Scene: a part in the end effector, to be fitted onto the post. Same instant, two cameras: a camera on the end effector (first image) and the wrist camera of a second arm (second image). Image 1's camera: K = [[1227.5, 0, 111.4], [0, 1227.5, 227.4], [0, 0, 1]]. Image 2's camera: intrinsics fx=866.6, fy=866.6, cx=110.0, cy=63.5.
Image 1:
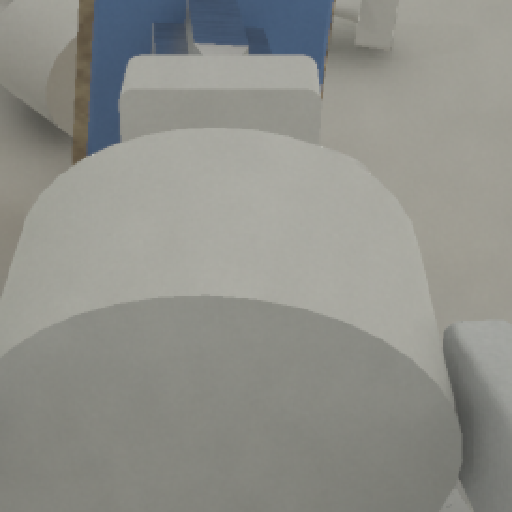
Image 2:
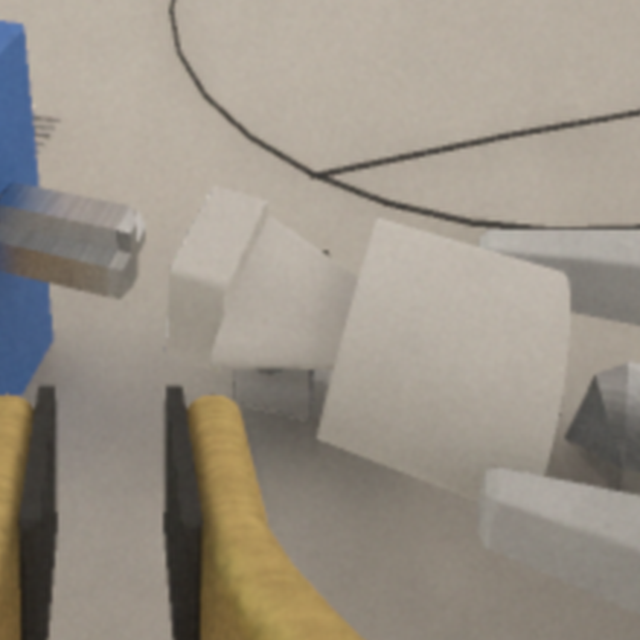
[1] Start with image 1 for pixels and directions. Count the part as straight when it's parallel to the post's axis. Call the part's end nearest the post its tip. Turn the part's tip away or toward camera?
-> away

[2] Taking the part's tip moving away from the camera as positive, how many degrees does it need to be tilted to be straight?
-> 3°

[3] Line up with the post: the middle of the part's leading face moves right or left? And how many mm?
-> right, 0.1 mm

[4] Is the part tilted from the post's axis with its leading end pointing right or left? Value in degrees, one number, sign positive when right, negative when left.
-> 5

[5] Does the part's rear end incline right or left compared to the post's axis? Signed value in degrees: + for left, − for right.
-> 5

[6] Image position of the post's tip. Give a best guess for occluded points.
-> (216, 109)

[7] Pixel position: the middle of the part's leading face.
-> (220, 140)

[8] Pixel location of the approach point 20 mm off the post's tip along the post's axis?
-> (226, 167)

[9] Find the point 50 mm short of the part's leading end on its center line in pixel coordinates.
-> (210, 372)

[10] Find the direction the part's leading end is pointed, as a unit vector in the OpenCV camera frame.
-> [0.10, -0.51, 0.86]

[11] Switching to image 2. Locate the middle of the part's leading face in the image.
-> (189, 268)

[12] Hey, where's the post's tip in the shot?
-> (134, 255)

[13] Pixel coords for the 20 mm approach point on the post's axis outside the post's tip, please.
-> (235, 277)

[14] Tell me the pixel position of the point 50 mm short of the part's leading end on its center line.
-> (466, 362)

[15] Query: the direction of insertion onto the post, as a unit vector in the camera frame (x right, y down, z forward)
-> [-0.93, -0.14, 0.33]

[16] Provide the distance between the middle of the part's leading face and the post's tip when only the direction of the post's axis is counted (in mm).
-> 11.2 mm

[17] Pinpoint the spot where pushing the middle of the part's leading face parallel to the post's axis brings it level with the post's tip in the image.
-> (134, 255)

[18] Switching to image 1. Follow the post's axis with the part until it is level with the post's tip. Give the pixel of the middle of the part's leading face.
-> (215, 109)
